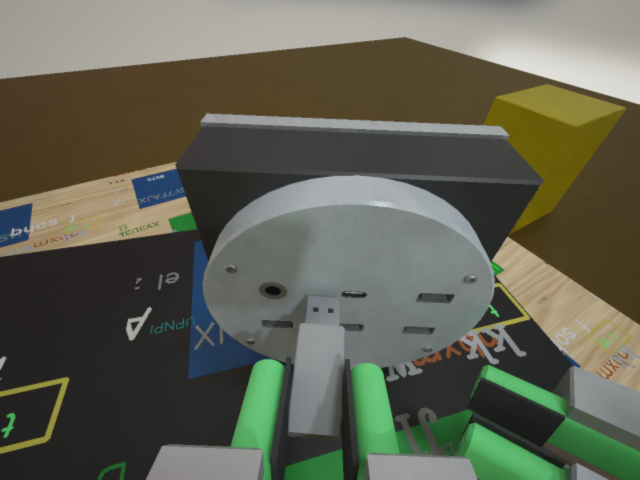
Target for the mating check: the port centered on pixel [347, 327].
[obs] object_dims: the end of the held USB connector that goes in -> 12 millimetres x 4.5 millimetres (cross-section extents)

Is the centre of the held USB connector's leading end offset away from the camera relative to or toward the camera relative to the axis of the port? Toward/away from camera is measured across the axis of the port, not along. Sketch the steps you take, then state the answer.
Tip at (324, 299), port at (347, 327)
Gap along the axis ≈ 2.0 mm
Pushed straight in, it lands at (324, 294)
Its miss has a component of 32.2 px toward the camera
Scale that way ≈ 1.36 px/mm
Offset = 32.2 / 1.36 = 23.7 mm
=> toward
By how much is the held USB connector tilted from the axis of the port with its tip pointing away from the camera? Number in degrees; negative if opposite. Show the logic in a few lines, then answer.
If it were straight, the held USB connector would be seen about 55° from end-on
It's seen about 60° from end-on
Its rear end leans 60 - 55 = 5° away from the camera, so its tip points toward the camera
=> -5
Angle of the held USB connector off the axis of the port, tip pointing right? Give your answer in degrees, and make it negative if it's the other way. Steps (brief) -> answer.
Tip at (324, 299)
30 mm back along its center line: (317, 384)
If it were straight, that would be at (322, 382)
The difference has a component of 4.9 px left
At about 3.27 px/mm, that's 4.9 / 3.27 = 1.5 mm
Its rear end leans asin(1.5 / 30) = 3° that way, so its tip points right
=> 3
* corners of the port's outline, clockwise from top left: (333, 323), (363, 324), (361, 330), (332, 329)
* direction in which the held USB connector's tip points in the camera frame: [0.08, -0.75, 0.65]
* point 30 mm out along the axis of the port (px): (351, 402)
